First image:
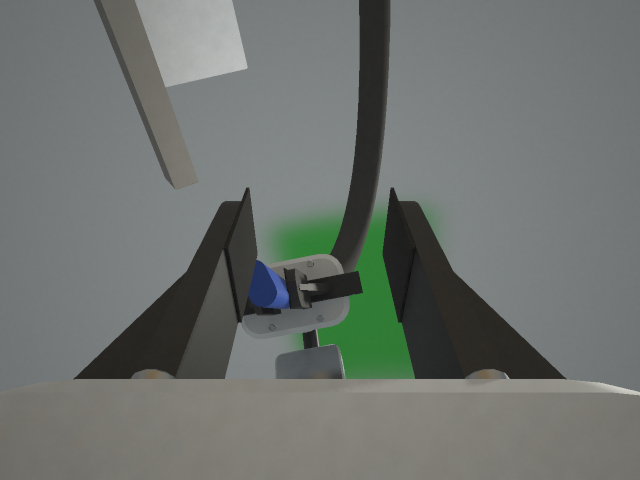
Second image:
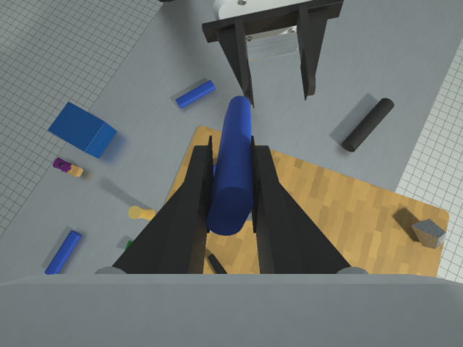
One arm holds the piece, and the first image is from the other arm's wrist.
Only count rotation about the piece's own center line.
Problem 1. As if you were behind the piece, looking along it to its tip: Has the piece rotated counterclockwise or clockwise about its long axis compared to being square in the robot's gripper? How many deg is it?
18 deg clockwise
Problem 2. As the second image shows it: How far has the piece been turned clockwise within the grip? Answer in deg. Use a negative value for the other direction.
18
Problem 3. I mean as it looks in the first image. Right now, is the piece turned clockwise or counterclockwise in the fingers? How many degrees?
18 deg counterclockwise
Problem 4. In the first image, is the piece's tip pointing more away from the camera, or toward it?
toward
